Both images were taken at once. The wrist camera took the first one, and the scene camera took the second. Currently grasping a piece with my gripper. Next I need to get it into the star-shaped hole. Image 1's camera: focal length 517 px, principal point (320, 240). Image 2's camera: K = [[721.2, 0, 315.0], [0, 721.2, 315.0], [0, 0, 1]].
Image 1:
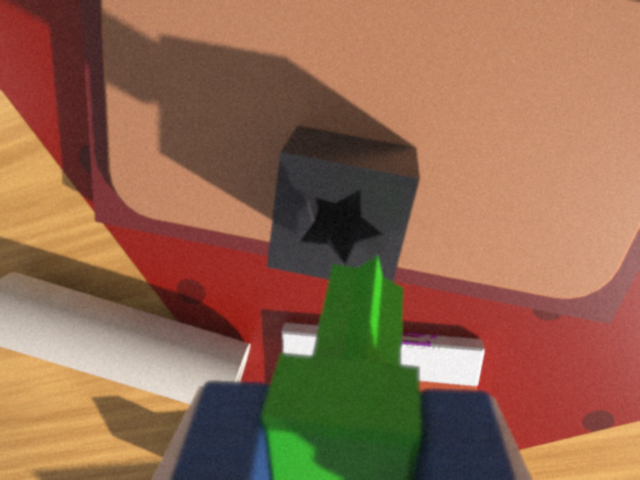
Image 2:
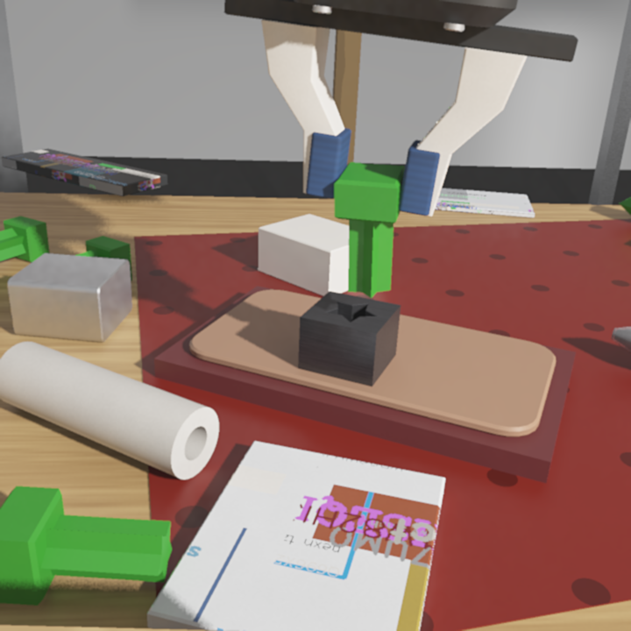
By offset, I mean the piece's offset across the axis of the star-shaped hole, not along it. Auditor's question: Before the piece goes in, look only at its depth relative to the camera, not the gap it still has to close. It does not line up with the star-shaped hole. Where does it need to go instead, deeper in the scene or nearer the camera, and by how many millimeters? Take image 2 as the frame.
Deeper in the scene, 7.0 mm
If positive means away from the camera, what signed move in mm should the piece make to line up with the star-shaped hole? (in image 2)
+7.0 mm
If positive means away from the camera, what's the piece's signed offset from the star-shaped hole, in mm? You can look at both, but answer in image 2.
-7.0 mm
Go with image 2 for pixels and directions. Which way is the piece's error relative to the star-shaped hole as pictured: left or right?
Right
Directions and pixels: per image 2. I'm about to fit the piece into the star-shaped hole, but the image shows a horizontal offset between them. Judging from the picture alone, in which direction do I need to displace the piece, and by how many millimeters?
Left, 4.9 mm.
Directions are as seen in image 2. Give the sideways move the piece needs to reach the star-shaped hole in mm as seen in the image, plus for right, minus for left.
-4.9 mm
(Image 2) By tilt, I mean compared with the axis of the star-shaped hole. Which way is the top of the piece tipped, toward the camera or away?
toward
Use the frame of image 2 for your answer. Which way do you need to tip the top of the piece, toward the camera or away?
away
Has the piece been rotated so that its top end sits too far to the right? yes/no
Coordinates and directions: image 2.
no
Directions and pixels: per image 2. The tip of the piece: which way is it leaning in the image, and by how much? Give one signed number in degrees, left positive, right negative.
-2.4°
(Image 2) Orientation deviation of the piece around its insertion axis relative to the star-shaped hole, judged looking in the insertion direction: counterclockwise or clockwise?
counterclockwise
